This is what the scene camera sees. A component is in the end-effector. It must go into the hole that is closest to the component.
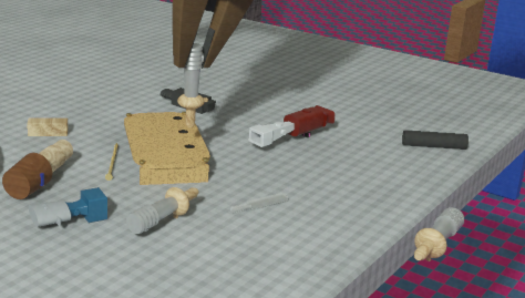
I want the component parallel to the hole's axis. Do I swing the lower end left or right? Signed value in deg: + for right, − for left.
0
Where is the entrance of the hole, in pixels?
(189, 146)
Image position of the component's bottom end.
(190, 126)
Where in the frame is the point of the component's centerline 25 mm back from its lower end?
(191, 97)
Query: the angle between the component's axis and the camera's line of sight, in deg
68
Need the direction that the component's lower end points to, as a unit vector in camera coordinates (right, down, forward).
[-0.01, 0.93, 0.38]
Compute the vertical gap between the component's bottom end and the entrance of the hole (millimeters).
16.8
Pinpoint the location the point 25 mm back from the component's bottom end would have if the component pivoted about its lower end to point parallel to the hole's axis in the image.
(191, 97)
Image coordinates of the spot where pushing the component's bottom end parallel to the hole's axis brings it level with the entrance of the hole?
(189, 146)
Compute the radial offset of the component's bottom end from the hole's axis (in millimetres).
0.0
